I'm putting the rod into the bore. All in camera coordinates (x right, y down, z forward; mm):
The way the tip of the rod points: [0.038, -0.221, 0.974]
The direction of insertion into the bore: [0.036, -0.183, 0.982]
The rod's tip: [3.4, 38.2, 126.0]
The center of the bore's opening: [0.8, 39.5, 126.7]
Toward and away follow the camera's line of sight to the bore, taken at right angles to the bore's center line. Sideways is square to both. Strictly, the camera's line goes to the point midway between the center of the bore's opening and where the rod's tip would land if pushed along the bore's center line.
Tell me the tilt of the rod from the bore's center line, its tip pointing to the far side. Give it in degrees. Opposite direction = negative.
-2
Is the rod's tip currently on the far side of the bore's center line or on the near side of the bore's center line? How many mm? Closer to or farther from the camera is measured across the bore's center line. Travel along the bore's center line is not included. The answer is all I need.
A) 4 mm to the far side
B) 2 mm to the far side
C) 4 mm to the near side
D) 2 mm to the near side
D
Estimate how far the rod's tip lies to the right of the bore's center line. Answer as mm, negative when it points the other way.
+3
